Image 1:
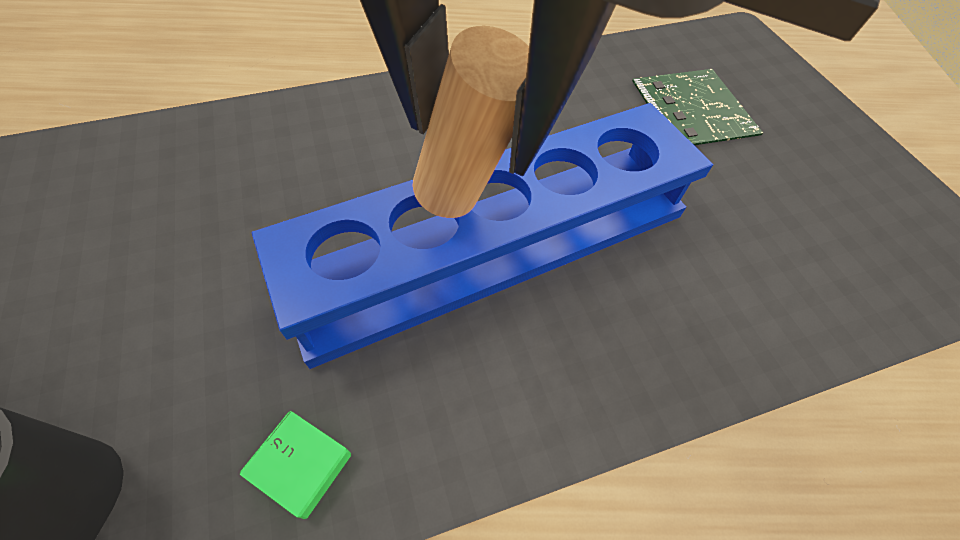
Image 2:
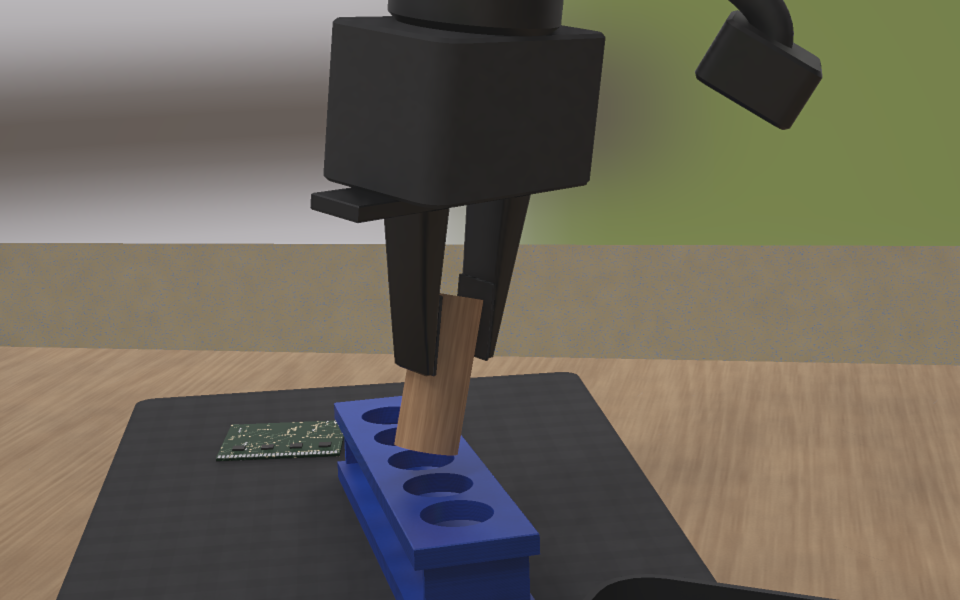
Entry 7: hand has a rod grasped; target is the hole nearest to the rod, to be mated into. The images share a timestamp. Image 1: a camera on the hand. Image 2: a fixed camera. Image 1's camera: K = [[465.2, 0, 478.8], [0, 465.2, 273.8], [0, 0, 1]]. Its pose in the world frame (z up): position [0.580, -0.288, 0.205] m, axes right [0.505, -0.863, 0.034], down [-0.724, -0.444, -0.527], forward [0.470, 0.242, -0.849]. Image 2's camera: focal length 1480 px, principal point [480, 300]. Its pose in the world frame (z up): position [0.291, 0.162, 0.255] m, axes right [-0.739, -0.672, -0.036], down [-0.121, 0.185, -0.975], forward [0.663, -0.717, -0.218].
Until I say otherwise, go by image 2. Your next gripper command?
Swing the rod's top 12 degrees left and 12 degrees towards the camera, pivoting on its lower end. Move the rod 4.0 mm right and 9.7 mm towards the camera. Then guide it straight in.

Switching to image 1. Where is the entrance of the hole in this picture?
[424, 220]

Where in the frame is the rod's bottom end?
[445, 188]

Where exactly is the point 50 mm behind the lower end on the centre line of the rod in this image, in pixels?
[486, 91]

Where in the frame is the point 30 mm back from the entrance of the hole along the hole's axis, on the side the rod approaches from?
[418, 163]

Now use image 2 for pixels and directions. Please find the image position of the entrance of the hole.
[438, 484]

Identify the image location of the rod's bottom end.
[426, 449]

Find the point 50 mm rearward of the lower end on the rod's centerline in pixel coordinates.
[447, 321]

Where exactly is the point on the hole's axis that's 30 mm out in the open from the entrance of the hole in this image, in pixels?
[434, 409]

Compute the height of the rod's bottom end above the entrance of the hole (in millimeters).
11.2 mm

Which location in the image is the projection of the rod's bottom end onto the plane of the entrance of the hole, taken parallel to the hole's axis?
[427, 476]

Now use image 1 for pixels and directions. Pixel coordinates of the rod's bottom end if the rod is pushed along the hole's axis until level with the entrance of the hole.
[446, 208]

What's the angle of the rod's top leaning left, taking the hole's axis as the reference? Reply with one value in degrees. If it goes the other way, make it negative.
-14

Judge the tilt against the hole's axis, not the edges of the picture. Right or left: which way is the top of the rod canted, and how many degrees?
Right, 14 degrees
